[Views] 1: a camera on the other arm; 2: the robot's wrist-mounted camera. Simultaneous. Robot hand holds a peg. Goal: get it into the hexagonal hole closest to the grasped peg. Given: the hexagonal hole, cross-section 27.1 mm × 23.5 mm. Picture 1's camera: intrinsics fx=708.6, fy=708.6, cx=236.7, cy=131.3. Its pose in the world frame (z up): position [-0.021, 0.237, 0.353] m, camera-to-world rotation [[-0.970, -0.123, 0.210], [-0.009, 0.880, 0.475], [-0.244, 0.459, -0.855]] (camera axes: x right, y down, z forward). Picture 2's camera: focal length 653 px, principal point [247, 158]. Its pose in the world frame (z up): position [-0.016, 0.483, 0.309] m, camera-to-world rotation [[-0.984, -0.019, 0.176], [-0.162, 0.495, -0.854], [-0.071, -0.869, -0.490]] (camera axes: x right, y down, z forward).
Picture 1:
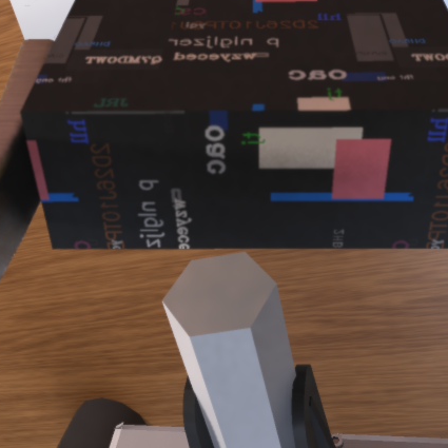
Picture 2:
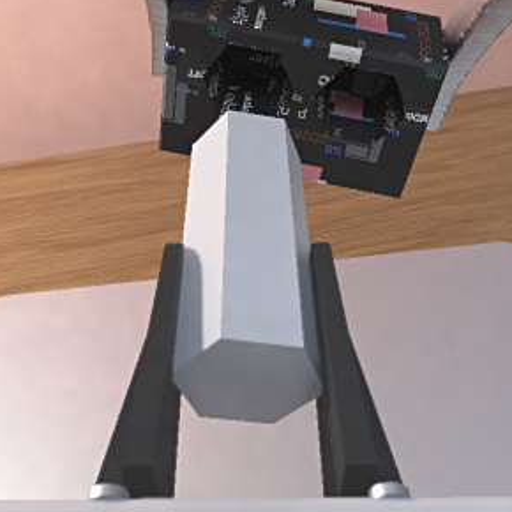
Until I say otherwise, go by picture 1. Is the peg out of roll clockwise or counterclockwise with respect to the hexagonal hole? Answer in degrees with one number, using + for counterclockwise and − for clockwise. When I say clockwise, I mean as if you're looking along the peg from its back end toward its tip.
-3
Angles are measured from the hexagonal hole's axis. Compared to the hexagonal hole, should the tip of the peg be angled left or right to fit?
Right.
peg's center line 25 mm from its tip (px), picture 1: [238, 360]
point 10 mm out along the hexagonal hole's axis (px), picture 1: [194, 228]
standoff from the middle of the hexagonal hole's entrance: 29.8 mm
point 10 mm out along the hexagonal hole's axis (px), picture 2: [242, 105]
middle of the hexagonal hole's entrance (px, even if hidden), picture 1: [191, 192]
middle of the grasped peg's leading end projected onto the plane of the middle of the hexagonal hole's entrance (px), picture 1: [213, 191]
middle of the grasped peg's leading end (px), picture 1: [218, 291]
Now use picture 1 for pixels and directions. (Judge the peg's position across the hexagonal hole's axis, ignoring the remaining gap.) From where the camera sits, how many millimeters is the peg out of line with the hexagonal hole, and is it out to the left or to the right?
4.5 mm, to the right
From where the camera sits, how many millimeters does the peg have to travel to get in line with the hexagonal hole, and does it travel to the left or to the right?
4.5 mm, to the left
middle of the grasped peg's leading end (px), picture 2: [247, 153]
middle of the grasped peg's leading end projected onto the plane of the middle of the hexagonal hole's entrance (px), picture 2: [263, 90]
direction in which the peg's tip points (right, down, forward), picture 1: [-0.18, -0.81, -0.56]
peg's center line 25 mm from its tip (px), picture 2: [247, 224]
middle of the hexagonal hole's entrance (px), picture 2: [247, 86]
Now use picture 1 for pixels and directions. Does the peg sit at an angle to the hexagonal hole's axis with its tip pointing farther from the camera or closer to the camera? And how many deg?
1° farther
